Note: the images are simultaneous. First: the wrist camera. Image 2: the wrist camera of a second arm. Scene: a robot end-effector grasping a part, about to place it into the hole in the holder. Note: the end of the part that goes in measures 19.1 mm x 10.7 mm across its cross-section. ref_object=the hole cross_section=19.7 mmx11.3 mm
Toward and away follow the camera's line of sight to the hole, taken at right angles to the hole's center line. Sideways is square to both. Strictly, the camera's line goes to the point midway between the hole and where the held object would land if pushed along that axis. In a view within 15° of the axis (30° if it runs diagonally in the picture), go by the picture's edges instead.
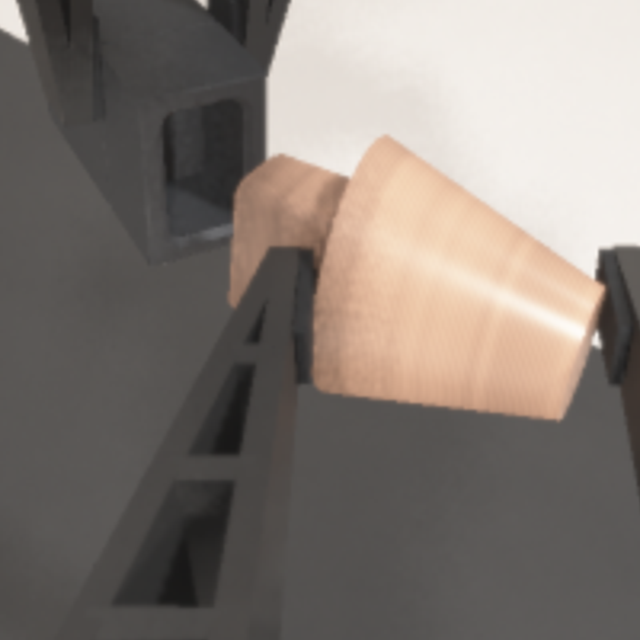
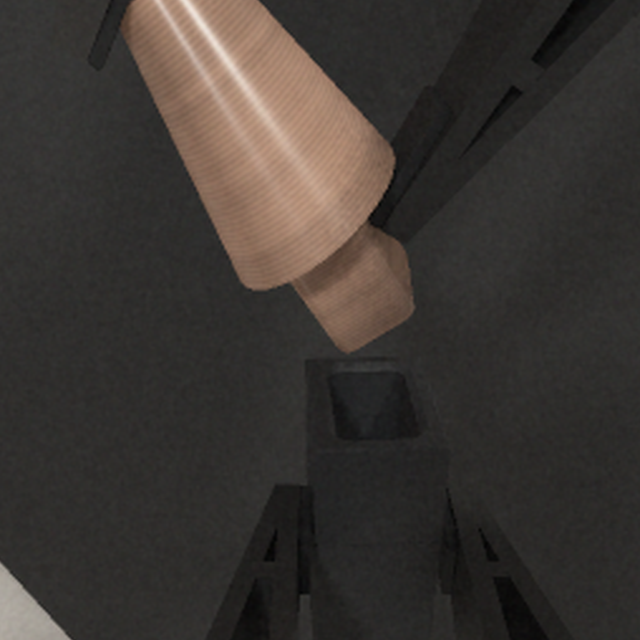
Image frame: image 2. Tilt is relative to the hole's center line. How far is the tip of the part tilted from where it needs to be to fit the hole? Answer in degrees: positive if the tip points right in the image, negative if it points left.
+34°
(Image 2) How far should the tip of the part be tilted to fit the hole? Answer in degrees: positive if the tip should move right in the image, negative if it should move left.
-34°
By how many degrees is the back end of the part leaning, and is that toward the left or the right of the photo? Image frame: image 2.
34°, toward the left.
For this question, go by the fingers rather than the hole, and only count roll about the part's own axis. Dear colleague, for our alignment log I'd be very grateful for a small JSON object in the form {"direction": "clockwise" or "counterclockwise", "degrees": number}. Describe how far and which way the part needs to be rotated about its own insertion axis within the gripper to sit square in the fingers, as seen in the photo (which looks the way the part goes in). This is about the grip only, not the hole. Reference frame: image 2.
{"direction": "counterclockwise", "degrees": 18}
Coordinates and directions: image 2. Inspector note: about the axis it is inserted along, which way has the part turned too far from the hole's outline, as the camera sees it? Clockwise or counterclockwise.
clockwise
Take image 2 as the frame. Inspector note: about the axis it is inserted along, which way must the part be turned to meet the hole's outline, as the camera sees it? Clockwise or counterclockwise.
counterclockwise
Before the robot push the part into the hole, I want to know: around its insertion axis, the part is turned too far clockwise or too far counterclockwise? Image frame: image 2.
Too far clockwise
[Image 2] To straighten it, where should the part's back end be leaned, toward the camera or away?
It should be leaned away from the camera.
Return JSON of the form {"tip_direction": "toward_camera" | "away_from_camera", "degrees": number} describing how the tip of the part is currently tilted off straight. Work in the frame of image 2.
{"tip_direction": "away_from_camera", "degrees": 3}
